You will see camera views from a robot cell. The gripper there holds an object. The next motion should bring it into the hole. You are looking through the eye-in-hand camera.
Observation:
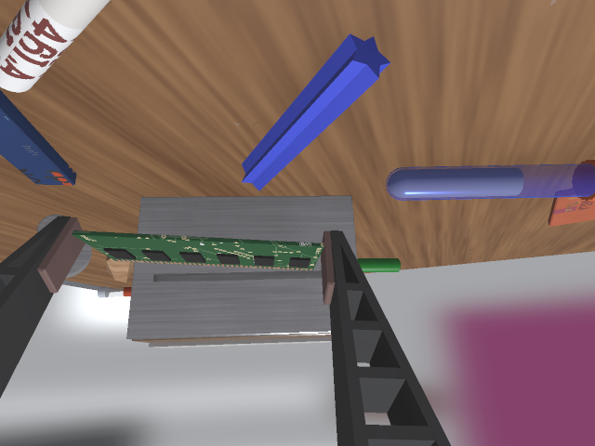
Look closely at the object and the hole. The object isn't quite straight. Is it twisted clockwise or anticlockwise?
clockwise
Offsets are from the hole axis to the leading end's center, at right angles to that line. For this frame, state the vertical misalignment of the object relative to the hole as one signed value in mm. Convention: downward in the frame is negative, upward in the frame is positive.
+3 mm
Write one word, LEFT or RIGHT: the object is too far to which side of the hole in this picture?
LEFT
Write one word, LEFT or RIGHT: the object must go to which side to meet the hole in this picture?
RIGHT
